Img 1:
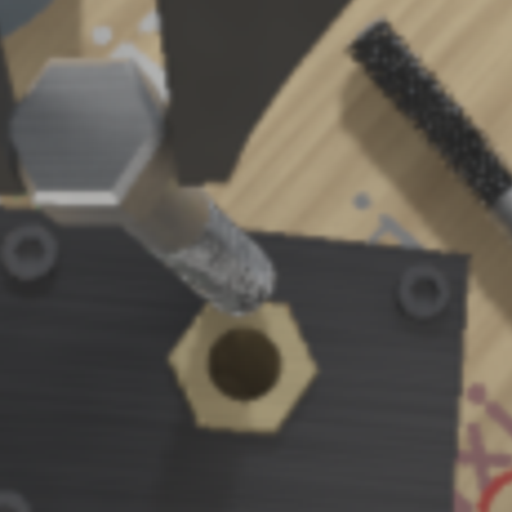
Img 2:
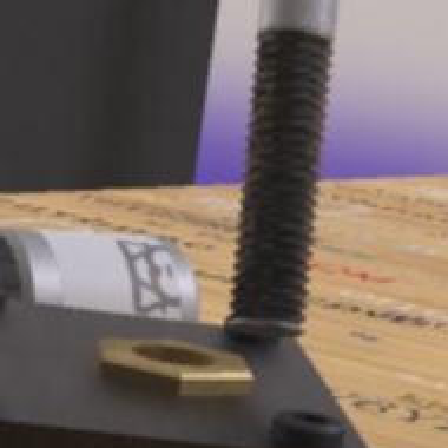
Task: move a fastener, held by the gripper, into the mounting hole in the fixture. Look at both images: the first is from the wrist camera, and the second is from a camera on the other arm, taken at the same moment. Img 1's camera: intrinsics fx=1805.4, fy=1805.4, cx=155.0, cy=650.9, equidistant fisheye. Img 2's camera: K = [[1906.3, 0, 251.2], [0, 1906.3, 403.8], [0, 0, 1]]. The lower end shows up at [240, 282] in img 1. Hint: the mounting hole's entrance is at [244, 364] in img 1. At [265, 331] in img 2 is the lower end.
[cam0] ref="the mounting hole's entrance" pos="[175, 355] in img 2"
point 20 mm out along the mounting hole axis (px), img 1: [265, 333]
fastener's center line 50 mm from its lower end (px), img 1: [105, 151]
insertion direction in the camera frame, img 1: [-0.06, 0.00, 1.00]
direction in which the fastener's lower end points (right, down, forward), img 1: [0.27, 0.03, 0.96]
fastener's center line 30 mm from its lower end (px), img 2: [296, 34]
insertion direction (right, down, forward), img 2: [-0.15, 0.97, 0.22]
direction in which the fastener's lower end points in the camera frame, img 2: [-0.10, 0.99, -0.11]
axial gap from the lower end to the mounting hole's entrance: 3.2 mm
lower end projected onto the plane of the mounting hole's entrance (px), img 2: [260, 363]
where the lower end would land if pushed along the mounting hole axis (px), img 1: [237, 287]
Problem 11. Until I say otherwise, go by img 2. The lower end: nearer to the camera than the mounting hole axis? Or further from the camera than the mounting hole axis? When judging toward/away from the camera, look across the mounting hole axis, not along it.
further
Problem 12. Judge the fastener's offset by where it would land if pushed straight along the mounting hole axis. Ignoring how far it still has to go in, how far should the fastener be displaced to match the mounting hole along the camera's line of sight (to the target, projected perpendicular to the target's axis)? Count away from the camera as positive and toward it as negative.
-2.5 mm
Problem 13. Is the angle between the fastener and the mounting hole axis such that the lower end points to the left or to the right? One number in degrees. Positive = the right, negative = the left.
+2
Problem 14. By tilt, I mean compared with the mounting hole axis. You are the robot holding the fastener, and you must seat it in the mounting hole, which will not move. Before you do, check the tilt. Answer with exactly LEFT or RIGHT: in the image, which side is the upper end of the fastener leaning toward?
LEFT
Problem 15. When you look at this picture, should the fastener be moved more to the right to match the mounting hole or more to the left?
left
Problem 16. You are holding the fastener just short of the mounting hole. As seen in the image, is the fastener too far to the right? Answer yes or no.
Yes
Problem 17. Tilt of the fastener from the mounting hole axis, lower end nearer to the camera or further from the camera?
nearer
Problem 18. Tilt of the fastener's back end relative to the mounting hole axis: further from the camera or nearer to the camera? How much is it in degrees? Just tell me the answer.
further, 19 degrees
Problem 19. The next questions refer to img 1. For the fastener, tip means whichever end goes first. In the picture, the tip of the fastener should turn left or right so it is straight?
left
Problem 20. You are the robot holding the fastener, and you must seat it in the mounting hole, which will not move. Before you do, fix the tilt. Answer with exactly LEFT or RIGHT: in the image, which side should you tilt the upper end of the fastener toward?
RIGHT
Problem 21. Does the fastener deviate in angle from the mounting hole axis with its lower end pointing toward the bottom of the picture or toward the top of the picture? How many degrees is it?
down, 2 degrees
